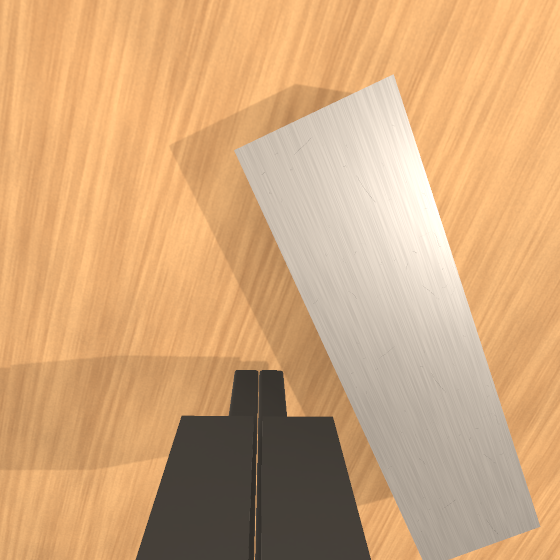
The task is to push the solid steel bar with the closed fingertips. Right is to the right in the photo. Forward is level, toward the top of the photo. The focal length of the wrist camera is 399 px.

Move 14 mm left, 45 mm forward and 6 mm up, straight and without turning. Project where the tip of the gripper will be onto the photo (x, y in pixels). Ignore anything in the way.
(206, 270)

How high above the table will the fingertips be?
13 mm

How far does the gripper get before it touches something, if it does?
All the way
